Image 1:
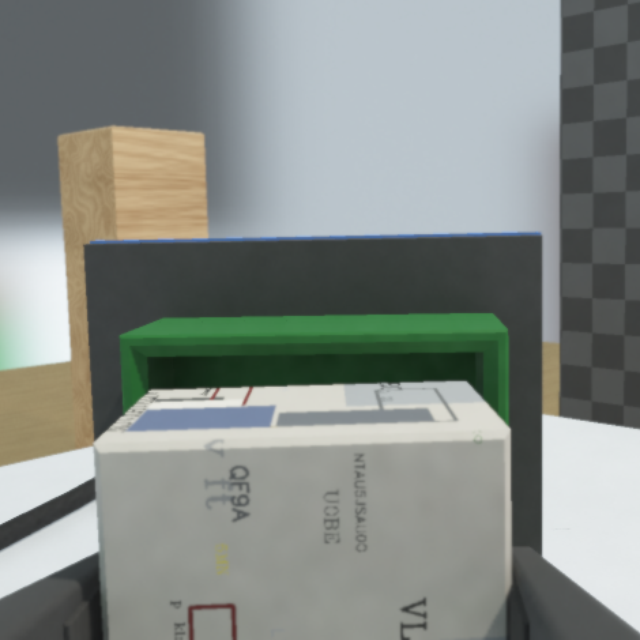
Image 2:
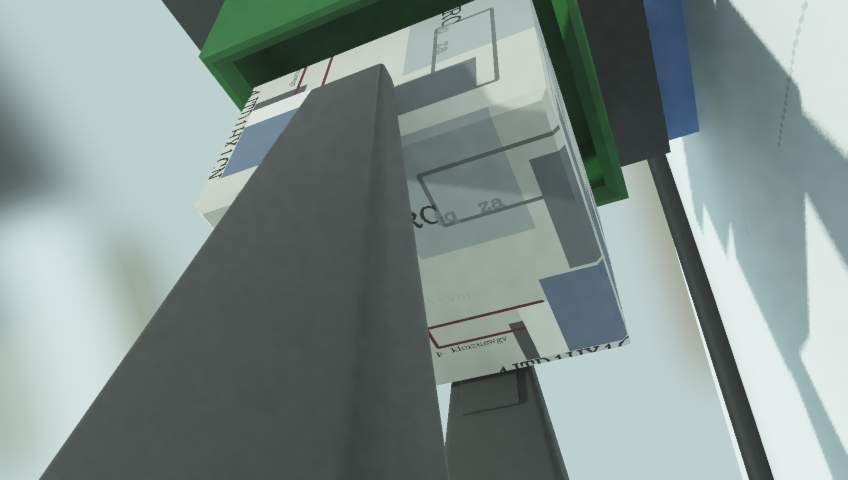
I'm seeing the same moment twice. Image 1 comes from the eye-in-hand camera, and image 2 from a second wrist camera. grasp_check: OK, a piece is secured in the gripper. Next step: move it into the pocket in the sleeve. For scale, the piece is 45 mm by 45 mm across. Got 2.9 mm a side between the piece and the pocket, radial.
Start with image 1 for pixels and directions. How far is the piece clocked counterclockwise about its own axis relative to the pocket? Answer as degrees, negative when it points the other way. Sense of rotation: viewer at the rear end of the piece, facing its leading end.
0.0
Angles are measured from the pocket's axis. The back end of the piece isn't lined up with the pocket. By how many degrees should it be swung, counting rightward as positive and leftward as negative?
-4.9°
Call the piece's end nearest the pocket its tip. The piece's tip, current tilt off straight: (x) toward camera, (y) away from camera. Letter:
y
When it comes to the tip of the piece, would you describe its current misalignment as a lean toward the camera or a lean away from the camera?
Away
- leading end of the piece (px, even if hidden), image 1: (313, 536)
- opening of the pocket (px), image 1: (317, 522)
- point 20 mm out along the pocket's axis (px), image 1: (301, 576)
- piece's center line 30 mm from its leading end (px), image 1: (310, 632)
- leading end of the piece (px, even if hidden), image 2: (438, 151)
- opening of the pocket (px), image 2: (435, 135)
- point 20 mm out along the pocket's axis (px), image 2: (436, 215)
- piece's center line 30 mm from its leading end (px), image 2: (431, 276)
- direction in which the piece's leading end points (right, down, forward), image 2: [0.04, -0.67, 0.74]
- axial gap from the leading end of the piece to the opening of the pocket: 4.6 mm
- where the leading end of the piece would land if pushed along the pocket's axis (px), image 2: (437, 135)
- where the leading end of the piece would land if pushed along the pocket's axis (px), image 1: (317, 525)
